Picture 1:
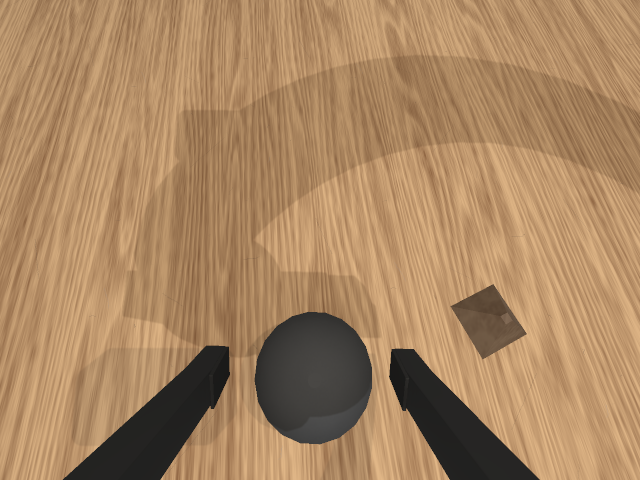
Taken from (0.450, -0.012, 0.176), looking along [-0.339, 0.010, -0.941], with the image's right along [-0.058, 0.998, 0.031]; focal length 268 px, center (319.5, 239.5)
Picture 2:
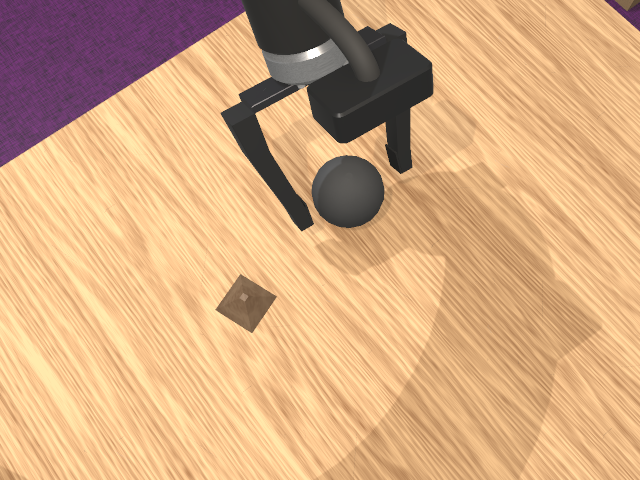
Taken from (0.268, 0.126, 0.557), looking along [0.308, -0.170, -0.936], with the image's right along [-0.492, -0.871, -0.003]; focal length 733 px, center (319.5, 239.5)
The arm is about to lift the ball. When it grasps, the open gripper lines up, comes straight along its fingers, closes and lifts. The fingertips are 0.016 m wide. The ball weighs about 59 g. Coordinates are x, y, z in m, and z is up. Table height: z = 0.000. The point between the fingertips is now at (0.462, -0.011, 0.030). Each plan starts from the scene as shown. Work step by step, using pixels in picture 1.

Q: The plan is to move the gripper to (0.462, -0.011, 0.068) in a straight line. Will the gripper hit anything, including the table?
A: Path of the gripper's tip: (310, 361) to (310, 371)
Height above the table: 0.030 m to 0.068 m
Nothing is in the way.
Answer: No

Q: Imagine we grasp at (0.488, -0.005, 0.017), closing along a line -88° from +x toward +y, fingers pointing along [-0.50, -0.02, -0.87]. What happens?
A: Open fingertips: (239, 414) and (395, 416)
Their height above the table: 0.017 m
Way in: clear.
The fingers overlap it by 0.023 m from their tips.
They meet a corner or a slope.
That's too steep for friction to hold.
Answer: It slips out as the fingers close.

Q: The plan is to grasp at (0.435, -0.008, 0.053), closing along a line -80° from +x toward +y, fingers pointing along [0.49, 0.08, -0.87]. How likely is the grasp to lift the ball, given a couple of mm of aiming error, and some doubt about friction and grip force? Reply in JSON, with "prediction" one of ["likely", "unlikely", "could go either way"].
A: Open fingertips: (230, 310) and (406, 292)
Their height above the table: 0.053 m
Way in: clear.
Between the pads: nothing. They close 0.009 m short of it.
Answer: {"prediction": "unlikely"}

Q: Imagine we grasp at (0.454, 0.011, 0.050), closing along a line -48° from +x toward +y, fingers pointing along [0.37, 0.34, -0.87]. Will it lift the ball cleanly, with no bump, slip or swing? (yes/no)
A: Open fingertips: (287, 417) and (423, 292)
Their height above the table: 0.050 m
Way in: a finger hits the ball at (274, 398).
Answer: no

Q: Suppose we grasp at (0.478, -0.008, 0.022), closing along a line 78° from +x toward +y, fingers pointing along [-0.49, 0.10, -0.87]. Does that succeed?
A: Open fingertips: (239, 374) and (391, 419)
Their height above the table: 0.022 m
Way in: clear.
The fingers overlap it by 0.028 m from their tips.
Width at the pads: 0.054 m
Once gripped, the pads press on it about 10° from head-on.
Weight: about 59 g
Center of mass: (313, 371)
The pads can hold that.
Answer: Yes

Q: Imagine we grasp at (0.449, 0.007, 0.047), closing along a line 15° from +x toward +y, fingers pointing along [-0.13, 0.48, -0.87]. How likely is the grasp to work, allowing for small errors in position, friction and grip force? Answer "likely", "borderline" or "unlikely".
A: Open fingertips: (333, 254) and (377, 439)
Their height above the table: 0.047 m
Way in: clear.
The fingers overlap it by 0.015 m from their tips.
They meet a corner or a slope.
That's too steep for friction to hold.
Answer: unlikely

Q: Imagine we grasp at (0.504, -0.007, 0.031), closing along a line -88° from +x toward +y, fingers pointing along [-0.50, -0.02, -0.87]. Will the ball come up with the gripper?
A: Open fingertips: (223, 466) and (404, 467)
Their height above the table: 0.031 m
Way in: clear.
Between the pads: nothing. They close 0.004 m to the side of it.
Answer: No
